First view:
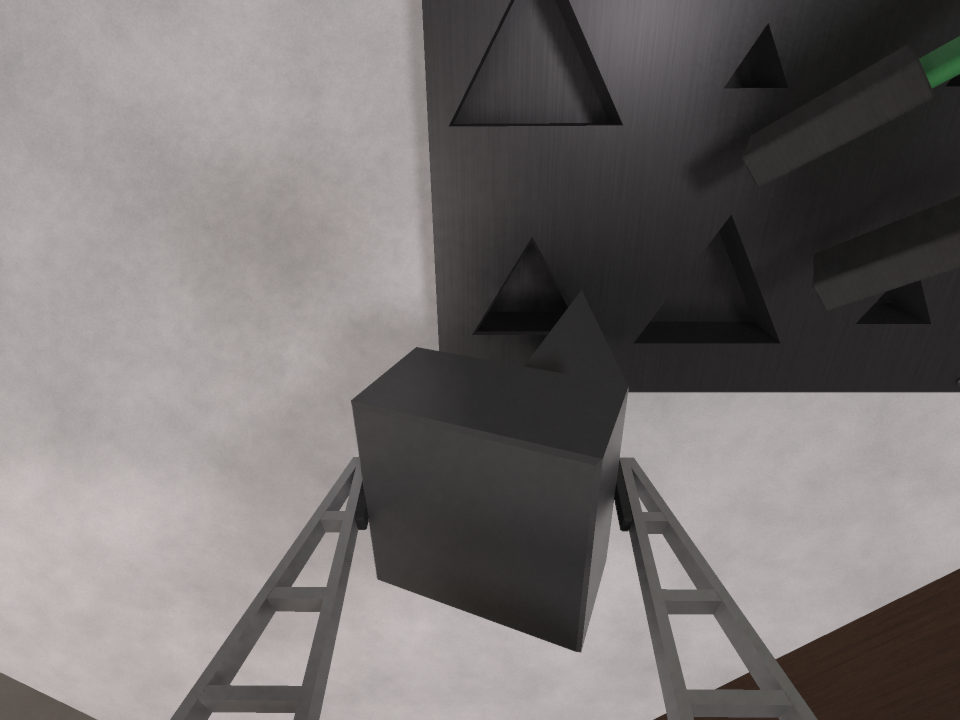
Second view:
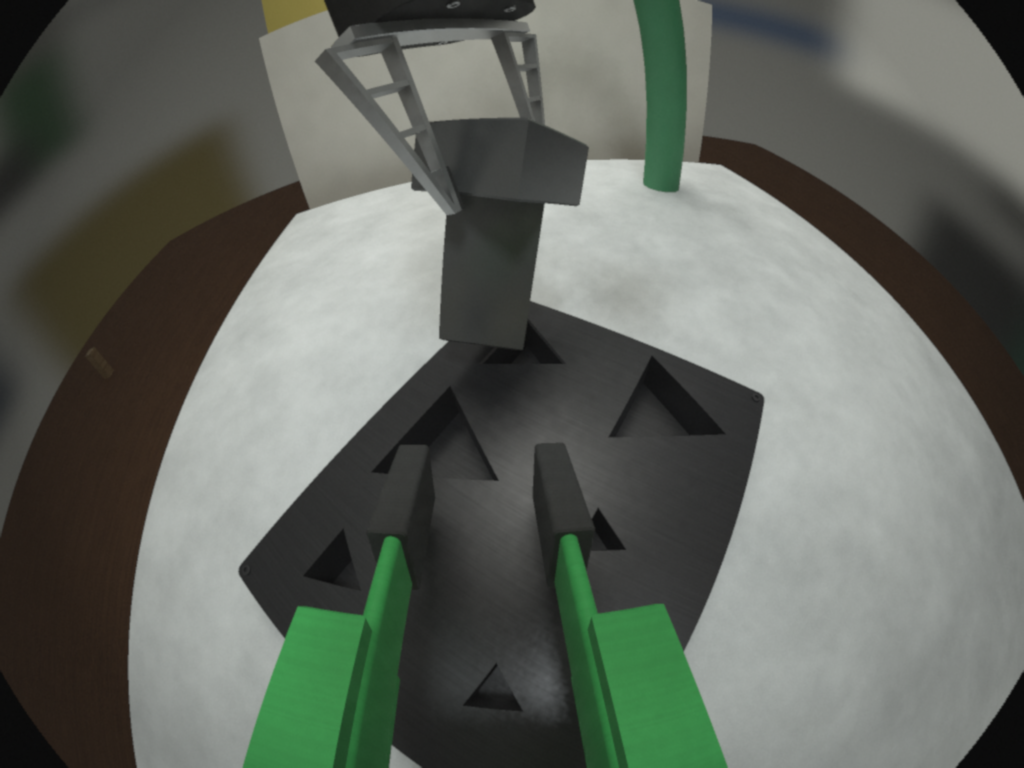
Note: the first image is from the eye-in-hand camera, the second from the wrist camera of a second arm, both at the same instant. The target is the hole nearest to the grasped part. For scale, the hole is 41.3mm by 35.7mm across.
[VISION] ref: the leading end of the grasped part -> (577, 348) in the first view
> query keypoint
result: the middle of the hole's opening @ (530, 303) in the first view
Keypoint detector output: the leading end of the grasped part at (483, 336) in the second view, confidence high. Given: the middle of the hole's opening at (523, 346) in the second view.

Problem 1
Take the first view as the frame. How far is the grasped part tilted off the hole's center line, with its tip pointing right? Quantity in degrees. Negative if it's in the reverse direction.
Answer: 21.3

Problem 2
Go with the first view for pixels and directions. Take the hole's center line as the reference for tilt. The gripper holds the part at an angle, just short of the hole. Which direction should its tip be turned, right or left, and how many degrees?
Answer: Left, 21.3 degrees

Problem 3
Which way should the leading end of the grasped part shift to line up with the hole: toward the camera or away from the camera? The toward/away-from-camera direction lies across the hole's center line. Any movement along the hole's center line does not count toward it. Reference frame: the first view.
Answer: Toward

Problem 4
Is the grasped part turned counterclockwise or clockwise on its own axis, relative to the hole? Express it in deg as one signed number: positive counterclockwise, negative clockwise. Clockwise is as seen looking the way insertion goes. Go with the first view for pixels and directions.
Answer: 0.0
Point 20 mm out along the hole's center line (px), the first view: (533, 323)
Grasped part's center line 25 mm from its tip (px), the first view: (559, 379)
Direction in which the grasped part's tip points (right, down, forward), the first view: [0.39, -0.42, 0.82]
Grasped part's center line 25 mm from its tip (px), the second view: (488, 287)
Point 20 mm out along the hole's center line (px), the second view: (521, 317)
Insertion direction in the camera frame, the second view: [0.07, 0.64, 0.77]
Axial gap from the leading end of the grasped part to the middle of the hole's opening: 0.0155 m
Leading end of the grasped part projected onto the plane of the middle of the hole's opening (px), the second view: (487, 358)
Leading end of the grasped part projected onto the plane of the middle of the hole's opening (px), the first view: (572, 331)
